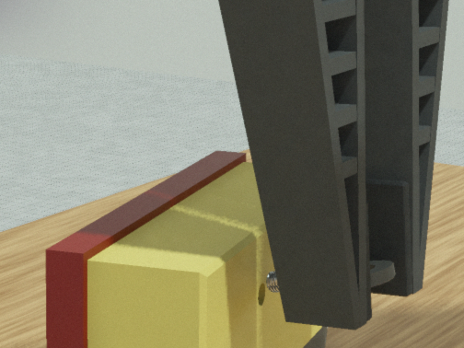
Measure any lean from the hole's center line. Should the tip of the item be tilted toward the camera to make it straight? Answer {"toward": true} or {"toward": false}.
{"toward": true}
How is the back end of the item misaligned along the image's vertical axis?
Tilted up
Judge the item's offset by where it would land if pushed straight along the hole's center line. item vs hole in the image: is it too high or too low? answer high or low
high
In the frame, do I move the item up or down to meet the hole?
down
